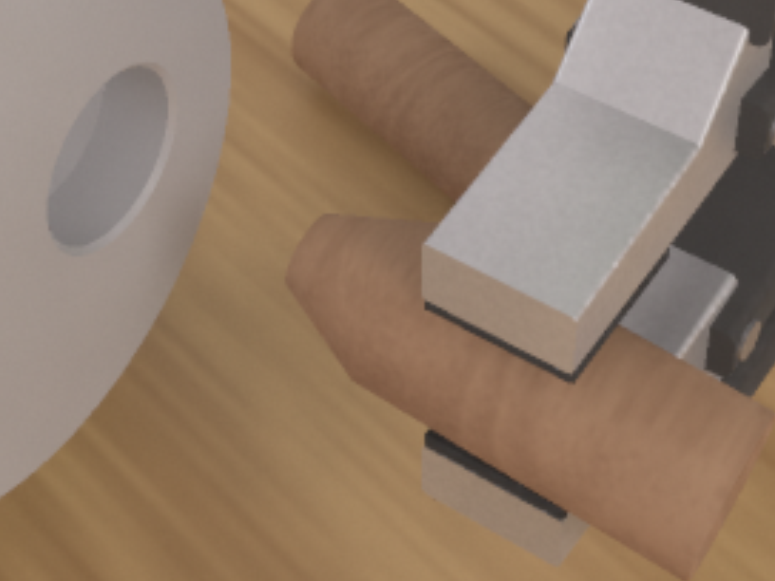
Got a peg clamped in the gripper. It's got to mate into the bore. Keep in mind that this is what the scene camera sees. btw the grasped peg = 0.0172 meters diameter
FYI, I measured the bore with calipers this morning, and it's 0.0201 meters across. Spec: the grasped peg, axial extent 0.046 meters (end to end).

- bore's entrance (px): (114, 159)
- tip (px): (308, 249)
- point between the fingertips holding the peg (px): (493, 412)
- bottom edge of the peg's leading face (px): (287, 286)
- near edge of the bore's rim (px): (69, 137)
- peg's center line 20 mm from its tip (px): (484, 353)
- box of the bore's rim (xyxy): [51, 68, 173, 249]
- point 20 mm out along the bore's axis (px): (274, 236)
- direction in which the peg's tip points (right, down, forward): [-0.84, -0.44, 0.33]
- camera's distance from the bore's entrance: 21.5 cm
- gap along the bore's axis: 24.1 mm
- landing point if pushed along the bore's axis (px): (113, 156)
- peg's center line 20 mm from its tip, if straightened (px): (485, 335)
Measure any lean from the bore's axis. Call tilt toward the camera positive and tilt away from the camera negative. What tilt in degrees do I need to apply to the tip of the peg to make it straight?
-8°
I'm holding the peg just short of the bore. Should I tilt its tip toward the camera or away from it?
Away from the camera.
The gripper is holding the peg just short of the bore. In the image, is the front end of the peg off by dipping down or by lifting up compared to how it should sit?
up
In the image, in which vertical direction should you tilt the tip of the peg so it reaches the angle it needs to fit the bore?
Down
